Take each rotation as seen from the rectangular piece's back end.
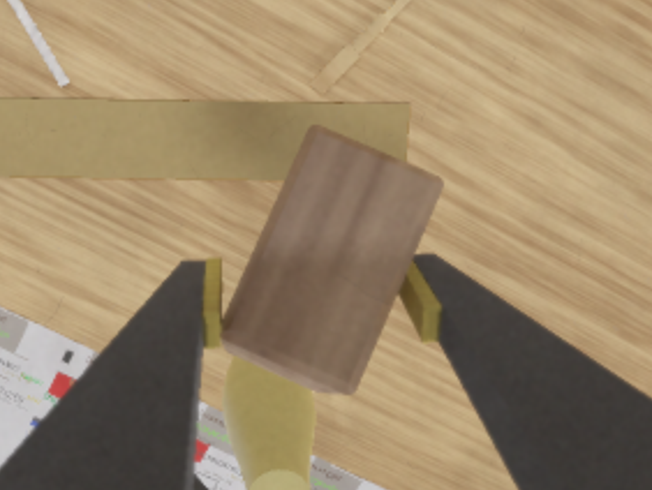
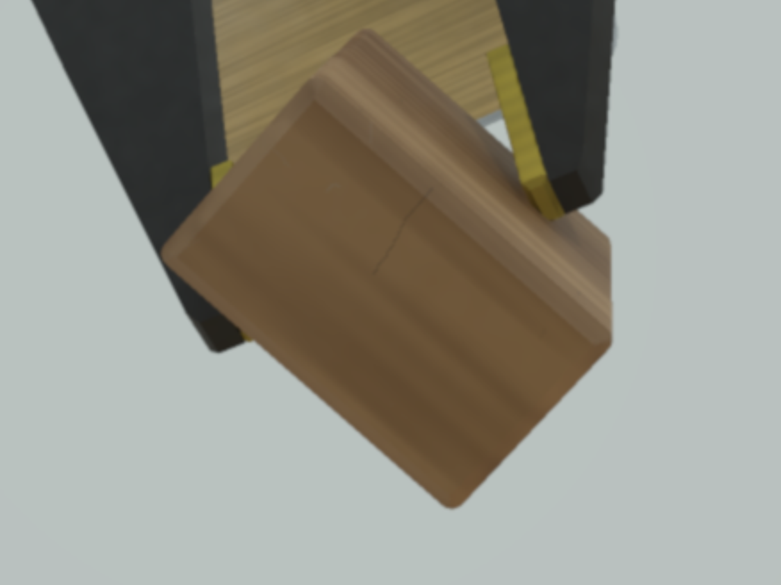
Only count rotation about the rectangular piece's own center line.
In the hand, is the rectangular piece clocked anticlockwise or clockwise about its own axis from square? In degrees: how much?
clockwise, 26°

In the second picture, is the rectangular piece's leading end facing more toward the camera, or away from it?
toward
